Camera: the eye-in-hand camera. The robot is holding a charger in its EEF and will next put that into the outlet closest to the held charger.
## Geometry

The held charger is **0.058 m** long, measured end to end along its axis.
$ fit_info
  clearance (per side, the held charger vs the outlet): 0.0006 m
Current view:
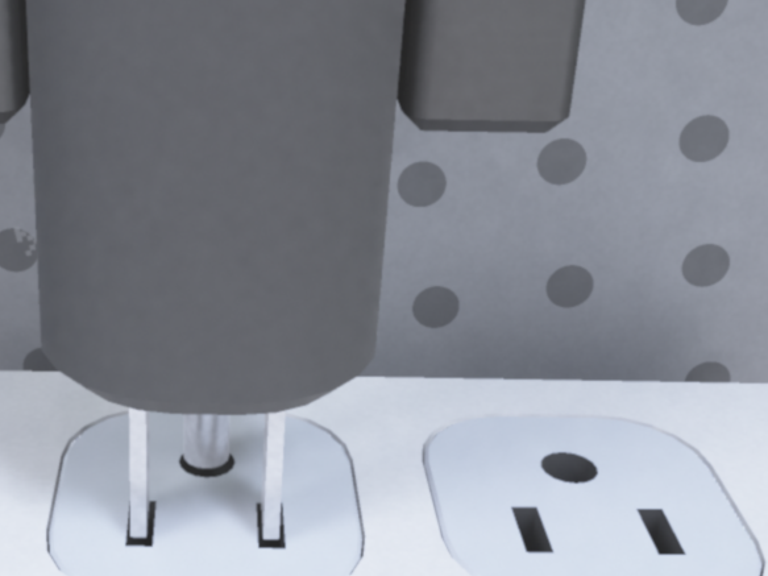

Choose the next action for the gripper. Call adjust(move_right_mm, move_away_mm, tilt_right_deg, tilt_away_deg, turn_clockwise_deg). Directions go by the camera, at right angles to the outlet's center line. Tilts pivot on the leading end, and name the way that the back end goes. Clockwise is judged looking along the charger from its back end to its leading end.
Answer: adjust(0.1, -0.2, 0, 0, 0)
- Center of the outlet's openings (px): [206, 493]
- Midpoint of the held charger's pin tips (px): [205, 491]
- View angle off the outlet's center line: 55°
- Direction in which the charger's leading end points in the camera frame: [-0.02, 0.90, 0.43]

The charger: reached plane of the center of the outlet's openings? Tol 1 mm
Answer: Yes
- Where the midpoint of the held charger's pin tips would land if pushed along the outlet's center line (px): [205, 492]
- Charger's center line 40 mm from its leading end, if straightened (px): [212, 114]
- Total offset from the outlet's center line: 0.2 mm
